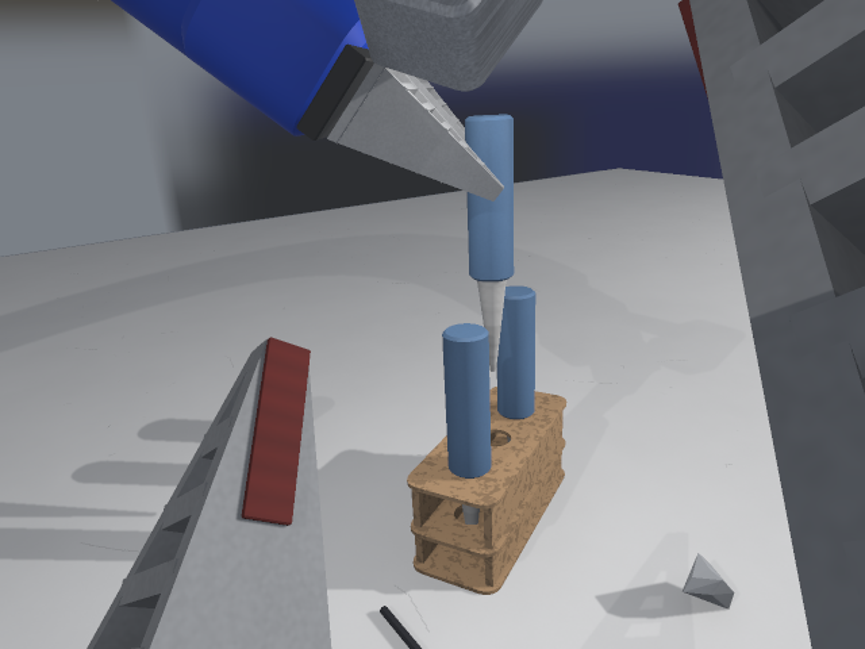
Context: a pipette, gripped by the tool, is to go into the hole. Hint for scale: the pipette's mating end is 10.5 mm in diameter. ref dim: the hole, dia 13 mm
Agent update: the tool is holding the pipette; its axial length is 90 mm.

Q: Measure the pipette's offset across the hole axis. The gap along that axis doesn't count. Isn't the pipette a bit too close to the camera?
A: Yes
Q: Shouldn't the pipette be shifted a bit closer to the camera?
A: No
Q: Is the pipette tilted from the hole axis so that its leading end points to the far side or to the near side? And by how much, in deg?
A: 0 degrees
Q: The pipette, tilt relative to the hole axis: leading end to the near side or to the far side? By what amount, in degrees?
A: 0 degrees
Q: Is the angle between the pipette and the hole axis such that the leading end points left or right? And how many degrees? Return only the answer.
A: 0 degrees
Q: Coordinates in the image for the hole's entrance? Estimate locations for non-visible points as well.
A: [494, 437]
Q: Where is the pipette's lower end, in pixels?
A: [493, 370]
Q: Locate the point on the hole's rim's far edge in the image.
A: [494, 429]
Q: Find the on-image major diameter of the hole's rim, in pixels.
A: 33 px
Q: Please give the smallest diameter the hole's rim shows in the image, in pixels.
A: 17 px
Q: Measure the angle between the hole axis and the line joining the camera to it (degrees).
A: 59 degrees
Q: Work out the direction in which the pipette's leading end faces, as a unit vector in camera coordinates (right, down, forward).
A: [0.05, 0.94, 0.35]
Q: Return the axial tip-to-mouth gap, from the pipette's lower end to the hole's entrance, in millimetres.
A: 30.9 mm
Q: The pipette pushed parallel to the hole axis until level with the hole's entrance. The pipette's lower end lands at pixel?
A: [494, 443]
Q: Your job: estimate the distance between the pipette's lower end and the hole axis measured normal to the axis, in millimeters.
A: 4.0 mm
